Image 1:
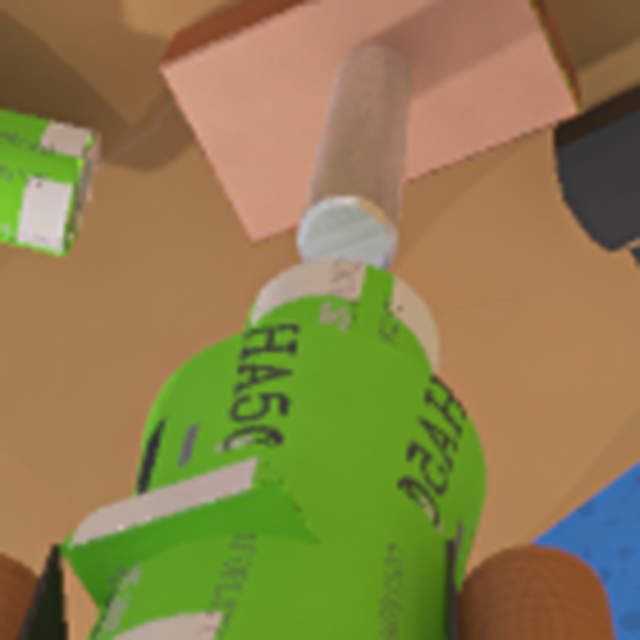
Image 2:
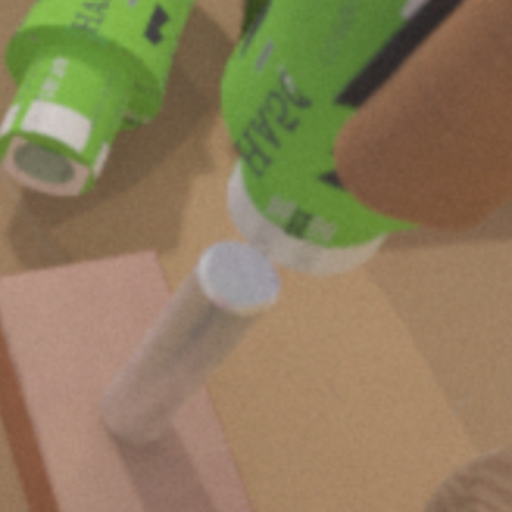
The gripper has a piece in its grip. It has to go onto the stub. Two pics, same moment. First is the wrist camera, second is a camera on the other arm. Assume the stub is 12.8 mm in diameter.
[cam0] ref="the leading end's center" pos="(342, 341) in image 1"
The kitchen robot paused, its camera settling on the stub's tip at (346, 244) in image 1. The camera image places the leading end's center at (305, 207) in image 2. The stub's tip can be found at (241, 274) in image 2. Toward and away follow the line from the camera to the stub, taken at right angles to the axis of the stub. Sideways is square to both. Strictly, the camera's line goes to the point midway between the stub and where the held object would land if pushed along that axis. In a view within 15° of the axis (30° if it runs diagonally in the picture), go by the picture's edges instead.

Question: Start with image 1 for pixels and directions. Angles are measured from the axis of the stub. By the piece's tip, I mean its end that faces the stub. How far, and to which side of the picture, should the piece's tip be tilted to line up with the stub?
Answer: 2° to the left
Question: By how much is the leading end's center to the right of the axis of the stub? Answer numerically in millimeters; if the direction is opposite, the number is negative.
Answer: 1.4
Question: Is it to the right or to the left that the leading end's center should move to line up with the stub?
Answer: left
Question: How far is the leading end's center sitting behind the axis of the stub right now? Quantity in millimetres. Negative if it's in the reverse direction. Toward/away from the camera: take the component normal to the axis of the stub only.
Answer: -0.9
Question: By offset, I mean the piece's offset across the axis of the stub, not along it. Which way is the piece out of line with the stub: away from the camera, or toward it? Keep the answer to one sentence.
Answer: It is out of line toward the camera.
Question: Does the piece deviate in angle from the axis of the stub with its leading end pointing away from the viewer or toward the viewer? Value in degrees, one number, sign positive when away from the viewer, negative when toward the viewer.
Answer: -5
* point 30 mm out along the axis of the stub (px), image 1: (326, 360)
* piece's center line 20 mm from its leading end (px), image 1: (318, 449)
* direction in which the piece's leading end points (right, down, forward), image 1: [0.11, -0.41, 0.90]
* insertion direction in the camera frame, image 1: [0.06, -0.35, 0.94]
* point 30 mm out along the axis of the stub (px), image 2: (309, 186)
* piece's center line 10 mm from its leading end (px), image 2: (326, 170)
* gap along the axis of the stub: 26.8 mm
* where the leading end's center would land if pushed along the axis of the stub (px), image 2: (244, 284)
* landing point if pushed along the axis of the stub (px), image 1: (358, 240)
